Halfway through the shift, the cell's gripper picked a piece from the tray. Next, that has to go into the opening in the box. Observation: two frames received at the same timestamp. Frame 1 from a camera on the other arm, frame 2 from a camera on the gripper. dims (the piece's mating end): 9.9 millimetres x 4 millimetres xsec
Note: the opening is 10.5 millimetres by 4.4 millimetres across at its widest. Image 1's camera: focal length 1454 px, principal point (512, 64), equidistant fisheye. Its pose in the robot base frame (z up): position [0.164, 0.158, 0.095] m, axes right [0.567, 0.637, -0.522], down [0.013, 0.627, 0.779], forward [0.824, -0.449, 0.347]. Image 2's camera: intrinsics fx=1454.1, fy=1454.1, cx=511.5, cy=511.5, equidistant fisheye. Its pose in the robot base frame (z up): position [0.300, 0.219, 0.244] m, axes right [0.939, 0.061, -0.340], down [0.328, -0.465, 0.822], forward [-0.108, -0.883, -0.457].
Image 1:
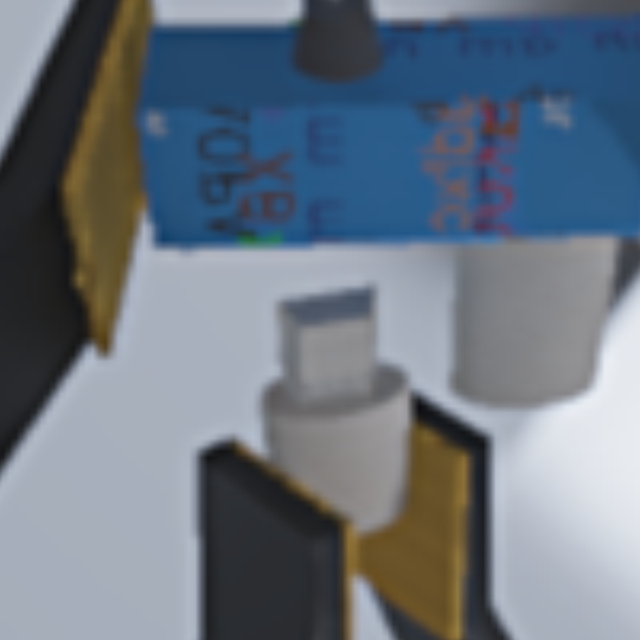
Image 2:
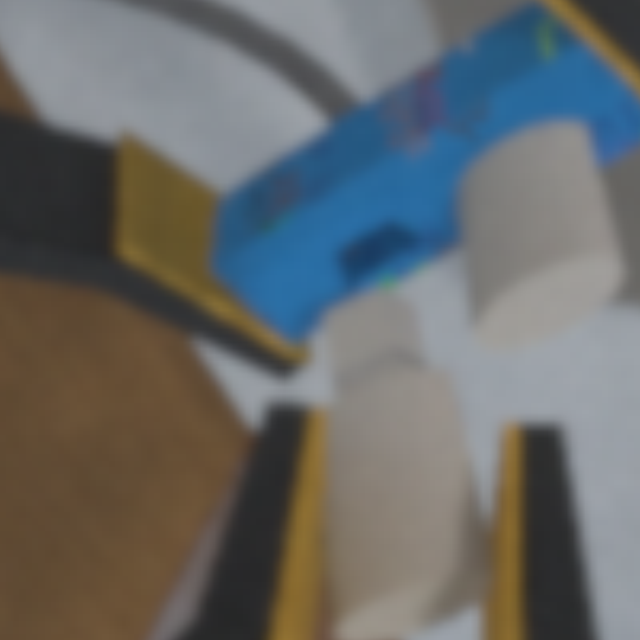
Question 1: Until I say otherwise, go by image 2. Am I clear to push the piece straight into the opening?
Not yet. Swing the piece's tail end 6° left and 7° closer to the camera, pivoting on its leading end. Roll it 9° counterclockwise, as seen from its tail end. Move the piece 1.5 mm right and 0.5 mm farther from the camera. Then slide it straight in.
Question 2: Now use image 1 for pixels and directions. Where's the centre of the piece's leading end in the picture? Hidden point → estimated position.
(330, 307)
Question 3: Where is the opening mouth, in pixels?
(338, 210)
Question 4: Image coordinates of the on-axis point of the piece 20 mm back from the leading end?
(336, 431)
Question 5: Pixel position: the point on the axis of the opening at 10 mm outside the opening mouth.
(339, 295)
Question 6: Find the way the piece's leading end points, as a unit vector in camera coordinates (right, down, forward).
[0.06, -0.76, -0.64]
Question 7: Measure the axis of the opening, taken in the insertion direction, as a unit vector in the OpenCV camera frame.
[0.06, -0.86, -0.51]
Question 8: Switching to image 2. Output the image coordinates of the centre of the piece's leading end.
(361, 310)
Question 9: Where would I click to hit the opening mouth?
(373, 252)
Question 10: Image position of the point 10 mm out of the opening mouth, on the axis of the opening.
(376, 311)
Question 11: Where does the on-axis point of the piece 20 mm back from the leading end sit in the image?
(389, 467)
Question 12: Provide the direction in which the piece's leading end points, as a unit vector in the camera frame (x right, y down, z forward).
[-0.19, -0.80, 0.57]
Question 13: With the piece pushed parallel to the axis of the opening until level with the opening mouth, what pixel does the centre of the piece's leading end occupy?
(359, 248)
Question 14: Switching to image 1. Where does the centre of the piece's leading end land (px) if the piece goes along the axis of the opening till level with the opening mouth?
(329, 219)
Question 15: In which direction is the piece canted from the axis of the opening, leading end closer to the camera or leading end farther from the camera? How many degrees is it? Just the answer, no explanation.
9° closer
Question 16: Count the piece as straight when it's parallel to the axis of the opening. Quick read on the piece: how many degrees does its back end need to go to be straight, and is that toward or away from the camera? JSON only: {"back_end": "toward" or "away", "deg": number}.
{"back_end": "toward", "deg": 9}
